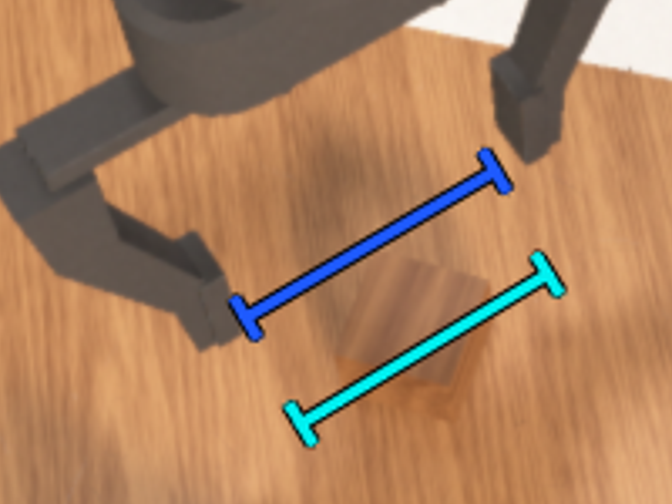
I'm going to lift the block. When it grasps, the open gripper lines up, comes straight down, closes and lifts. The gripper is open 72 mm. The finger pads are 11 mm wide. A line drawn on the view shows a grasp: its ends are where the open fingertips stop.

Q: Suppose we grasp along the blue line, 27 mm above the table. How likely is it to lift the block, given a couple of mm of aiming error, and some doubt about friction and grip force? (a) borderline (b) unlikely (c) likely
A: b
